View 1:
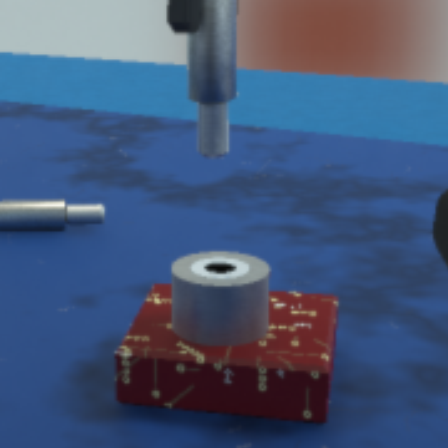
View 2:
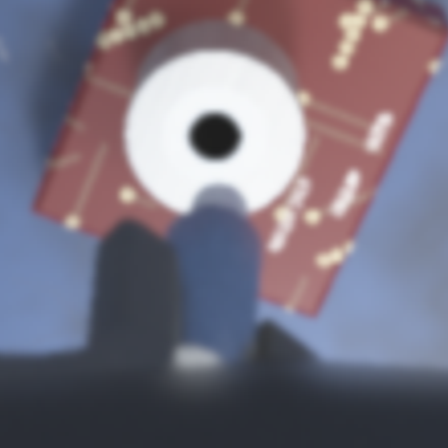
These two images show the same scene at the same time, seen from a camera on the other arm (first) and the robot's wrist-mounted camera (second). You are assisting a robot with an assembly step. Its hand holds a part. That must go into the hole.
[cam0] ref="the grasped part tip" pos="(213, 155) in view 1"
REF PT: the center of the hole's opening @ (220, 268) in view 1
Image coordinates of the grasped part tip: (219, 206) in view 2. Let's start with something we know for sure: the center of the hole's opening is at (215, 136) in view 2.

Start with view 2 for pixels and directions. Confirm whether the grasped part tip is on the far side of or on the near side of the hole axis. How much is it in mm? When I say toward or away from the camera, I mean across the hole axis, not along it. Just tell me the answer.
1.2 mm to the near side
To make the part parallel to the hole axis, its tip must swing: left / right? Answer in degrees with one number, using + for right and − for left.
-3
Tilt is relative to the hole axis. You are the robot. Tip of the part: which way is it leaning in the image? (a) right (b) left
a
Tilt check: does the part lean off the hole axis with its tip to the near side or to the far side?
Far side
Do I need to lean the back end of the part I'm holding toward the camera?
No.
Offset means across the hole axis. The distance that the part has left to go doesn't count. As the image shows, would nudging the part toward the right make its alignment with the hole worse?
Yes
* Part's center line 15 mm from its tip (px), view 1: (212, 75)
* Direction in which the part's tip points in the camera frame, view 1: [0.08, 0.93, 0.35]
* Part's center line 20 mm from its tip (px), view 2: (204, 293)
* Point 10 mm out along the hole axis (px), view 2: (212, 171)
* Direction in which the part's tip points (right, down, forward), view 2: [0.02, -0.30, 0.95]
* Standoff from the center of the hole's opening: 22.0 mm
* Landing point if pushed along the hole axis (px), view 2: (223, 126)
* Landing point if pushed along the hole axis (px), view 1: (213, 266)
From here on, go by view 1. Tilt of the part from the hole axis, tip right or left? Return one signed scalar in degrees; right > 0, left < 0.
1
